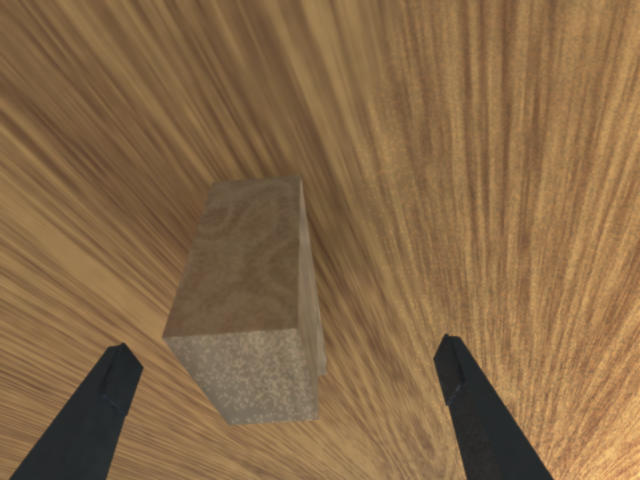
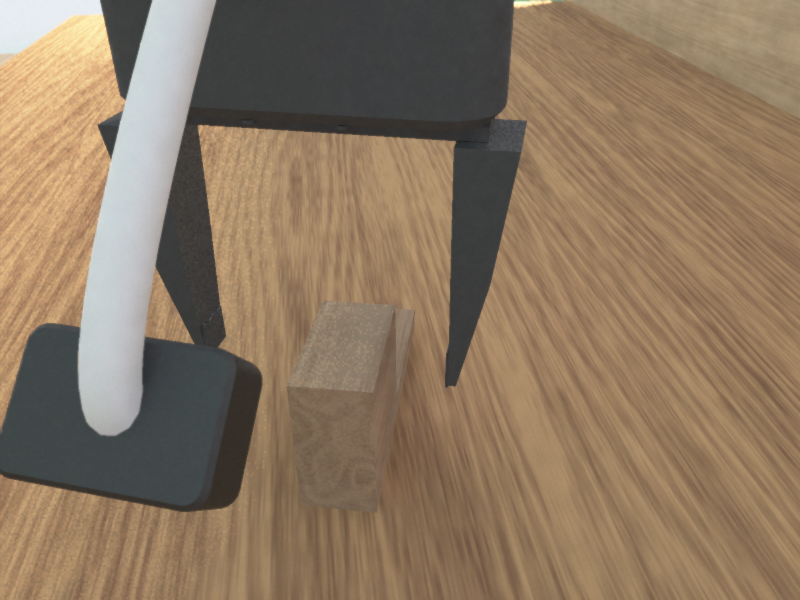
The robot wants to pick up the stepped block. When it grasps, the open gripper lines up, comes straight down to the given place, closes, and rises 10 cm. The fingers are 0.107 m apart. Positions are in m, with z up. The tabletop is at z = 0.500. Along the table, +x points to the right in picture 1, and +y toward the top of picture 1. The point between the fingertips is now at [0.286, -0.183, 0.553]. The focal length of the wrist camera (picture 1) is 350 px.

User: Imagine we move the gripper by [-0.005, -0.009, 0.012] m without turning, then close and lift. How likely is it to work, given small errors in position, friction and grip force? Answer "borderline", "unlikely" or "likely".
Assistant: borderline

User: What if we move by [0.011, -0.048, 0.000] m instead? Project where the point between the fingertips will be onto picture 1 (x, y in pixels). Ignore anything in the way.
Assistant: [319, 402]

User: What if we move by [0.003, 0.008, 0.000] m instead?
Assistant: [294, 339]

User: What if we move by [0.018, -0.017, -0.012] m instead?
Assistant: [335, 343]

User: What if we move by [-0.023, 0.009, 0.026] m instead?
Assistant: [200, 420]
